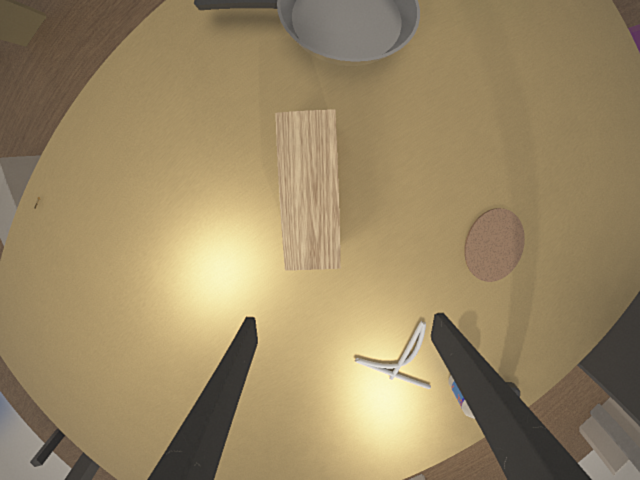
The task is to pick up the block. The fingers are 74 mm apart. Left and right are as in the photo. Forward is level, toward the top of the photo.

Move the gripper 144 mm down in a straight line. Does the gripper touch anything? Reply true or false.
false
